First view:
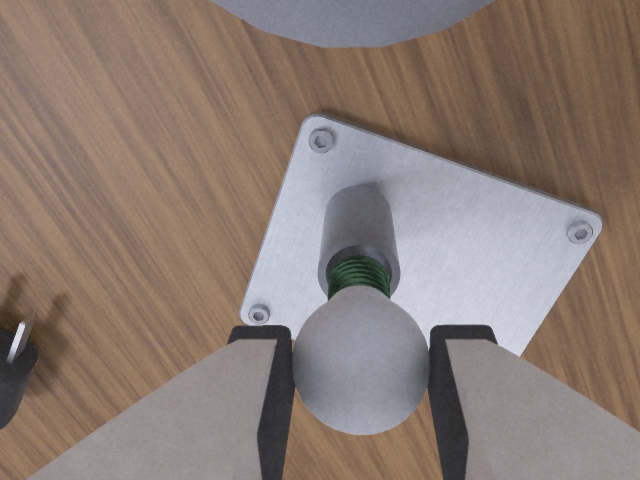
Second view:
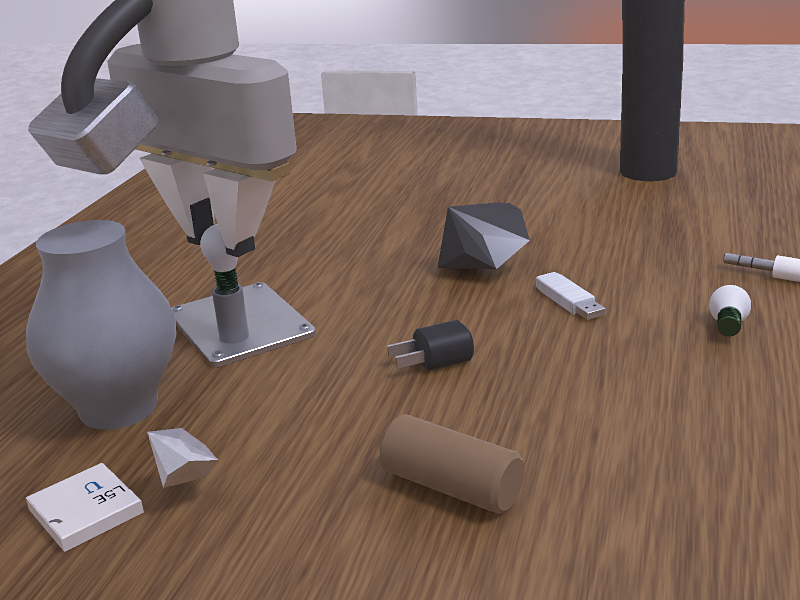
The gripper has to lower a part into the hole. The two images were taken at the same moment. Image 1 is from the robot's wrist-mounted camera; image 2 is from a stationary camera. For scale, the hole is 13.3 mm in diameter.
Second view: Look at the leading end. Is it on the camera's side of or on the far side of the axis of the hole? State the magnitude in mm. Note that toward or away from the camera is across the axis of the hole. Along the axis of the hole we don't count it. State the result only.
far side, 0.4 mm
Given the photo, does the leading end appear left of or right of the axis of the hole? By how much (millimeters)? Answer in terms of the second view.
right, 0.5 mm
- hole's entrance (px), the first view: (358, 274)
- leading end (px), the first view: (358, 280)
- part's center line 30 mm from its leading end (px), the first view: (360, 381)
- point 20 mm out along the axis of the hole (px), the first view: (359, 334)
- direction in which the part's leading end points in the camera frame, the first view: [0.05, -0.44, 0.90]
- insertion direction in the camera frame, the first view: [0.06, -0.44, 0.90]
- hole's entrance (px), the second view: (227, 289)
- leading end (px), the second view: (227, 287)
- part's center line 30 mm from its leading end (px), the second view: (219, 236)
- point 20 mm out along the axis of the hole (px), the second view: (222, 255)
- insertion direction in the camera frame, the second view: [0.06, 0.89, 0.44]
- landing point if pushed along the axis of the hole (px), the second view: (228, 289)
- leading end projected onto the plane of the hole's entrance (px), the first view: (358, 277)
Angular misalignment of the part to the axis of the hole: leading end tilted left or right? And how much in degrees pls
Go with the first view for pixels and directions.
0°
